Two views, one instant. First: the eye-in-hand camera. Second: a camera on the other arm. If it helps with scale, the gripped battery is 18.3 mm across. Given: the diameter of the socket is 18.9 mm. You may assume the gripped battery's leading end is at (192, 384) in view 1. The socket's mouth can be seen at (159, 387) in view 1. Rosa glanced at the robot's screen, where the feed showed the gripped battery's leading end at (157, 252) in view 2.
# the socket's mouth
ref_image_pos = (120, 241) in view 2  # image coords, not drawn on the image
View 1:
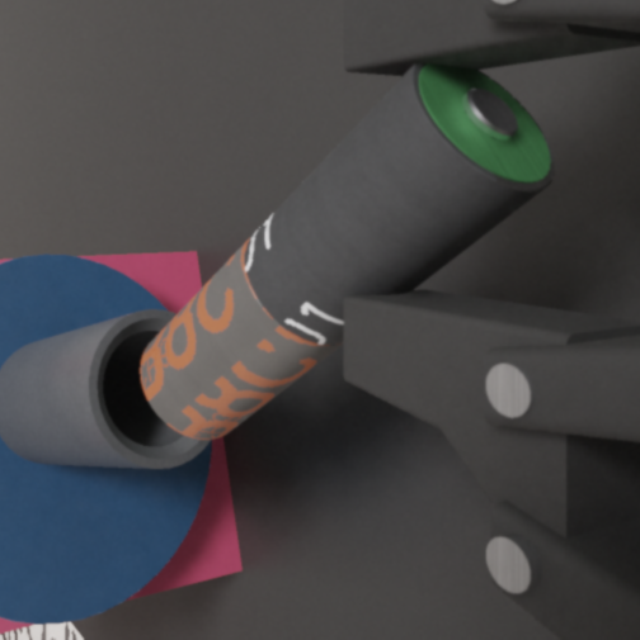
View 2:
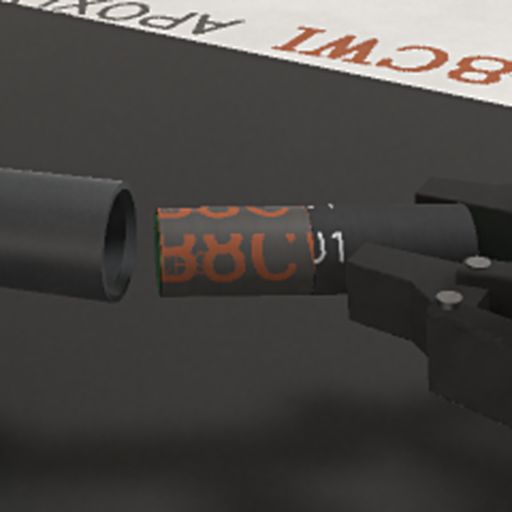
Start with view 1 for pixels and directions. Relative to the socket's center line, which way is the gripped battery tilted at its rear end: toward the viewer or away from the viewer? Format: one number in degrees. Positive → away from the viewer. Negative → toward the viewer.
2

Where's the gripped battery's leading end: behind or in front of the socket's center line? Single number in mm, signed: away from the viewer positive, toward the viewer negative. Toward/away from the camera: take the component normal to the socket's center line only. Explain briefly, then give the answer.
View 1: tip at (192, 384), socket at (159, 387)
View 2: tip at (157, 252), socket at (120, 241)
Let g be the gap along the axis, d the offset away from view 1's camera, and s the offset downward in view 1
s ≈ 0.2 mm
In view 1 it looks 5.1 mm out along the axis: 0.49 g + 0.87 d = 5.1
In view 2 it looks 7.9 mm out along the axis: 0.96 g + 0.14 d - 0.26 s = 7.9
Solving: g = 8.1 mm, d = 1.3 mm
=> 1.3

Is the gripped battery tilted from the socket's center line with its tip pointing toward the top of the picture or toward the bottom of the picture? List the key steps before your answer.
Tip at (192, 384)
50 mm back along its center line: (394, 201)
If it were straight, that would be at (435, 353)
The difference has a component of 160.2 px toward the top of the picture
At about 9.05 px/mm, that's 160.2 / 9.05 = 17.7 mm
Its rear end leans asin(17.7 / 50) = 21° that way, so its tip points toward the bottom of the picture
=> down
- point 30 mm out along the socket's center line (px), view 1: (268, 373)
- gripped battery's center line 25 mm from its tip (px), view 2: (275, 250)
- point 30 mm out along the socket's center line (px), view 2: (259, 259)
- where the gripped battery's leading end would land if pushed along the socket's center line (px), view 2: (120, 247)
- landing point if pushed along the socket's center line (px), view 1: (166, 387)

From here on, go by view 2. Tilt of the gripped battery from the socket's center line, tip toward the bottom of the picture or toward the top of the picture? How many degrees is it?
down, 8°
